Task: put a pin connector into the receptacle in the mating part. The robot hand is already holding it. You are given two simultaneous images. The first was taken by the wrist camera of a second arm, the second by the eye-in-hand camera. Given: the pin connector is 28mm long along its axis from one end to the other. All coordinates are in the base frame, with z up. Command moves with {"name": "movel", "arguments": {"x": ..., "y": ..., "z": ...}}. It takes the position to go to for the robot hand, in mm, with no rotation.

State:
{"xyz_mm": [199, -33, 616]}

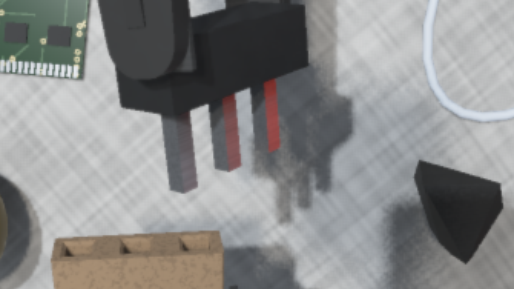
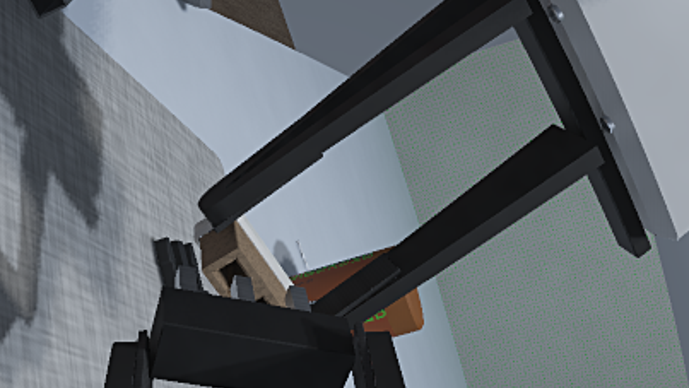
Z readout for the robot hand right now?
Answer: 616
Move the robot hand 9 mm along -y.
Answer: {"name": "movel", "arguments": {"x": 199, "y": -42, "z": 616}}
